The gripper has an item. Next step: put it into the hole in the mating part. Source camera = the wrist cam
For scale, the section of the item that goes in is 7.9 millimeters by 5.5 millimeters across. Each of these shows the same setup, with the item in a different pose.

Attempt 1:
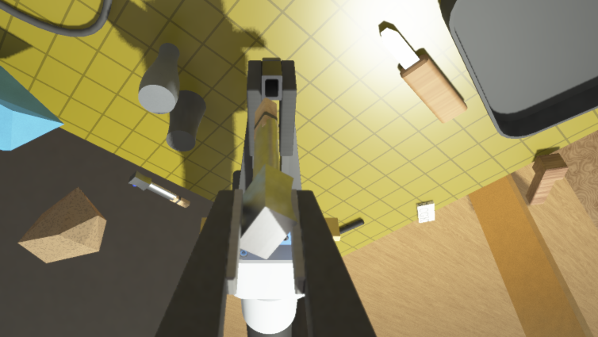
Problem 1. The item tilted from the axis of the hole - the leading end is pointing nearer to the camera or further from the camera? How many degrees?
0.8 deg nearer
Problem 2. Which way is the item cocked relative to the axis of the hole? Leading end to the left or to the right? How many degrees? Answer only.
0.1 deg left
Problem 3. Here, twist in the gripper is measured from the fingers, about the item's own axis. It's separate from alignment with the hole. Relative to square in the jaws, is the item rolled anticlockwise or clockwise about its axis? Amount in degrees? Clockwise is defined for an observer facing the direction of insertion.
31.1 deg clockwise
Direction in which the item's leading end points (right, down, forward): [0.00, -0.60, 0.80]

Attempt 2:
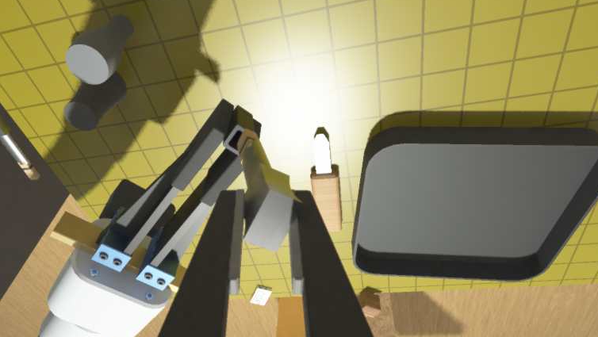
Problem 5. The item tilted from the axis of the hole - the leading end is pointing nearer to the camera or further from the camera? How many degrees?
7.6 deg further
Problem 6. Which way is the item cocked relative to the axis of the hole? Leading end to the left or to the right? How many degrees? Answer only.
4.3 deg left
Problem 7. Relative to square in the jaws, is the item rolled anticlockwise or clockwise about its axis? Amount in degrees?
26.7 deg clockwise
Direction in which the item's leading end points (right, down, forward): [-0.13, -0.40, 0.91]

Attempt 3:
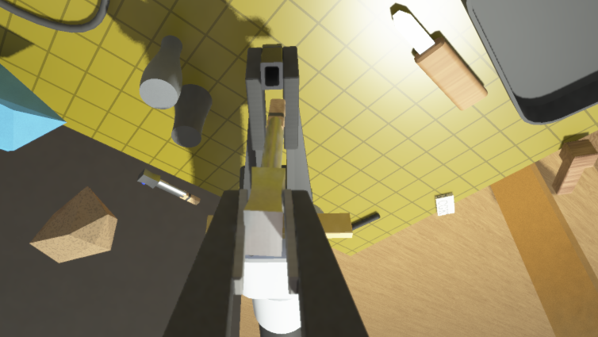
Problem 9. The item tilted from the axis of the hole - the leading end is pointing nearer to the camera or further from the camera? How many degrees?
0.1 deg nearer
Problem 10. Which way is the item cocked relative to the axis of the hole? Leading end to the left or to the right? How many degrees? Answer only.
2.8 deg right
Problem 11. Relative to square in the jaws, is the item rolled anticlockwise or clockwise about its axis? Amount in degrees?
0.0 deg
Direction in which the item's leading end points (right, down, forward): [0.07, -0.60, 0.80]

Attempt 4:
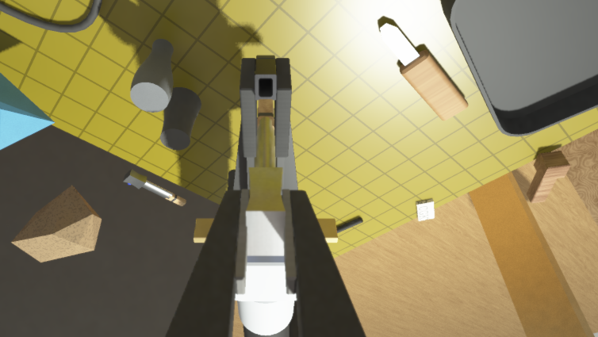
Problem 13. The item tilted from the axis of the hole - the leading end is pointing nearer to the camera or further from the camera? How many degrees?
0.0 deg
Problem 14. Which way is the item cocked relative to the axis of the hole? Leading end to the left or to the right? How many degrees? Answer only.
0.0 deg
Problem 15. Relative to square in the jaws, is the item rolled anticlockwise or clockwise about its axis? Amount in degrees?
0.0 deg
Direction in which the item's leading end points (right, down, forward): [0.00, -0.60, 0.80]
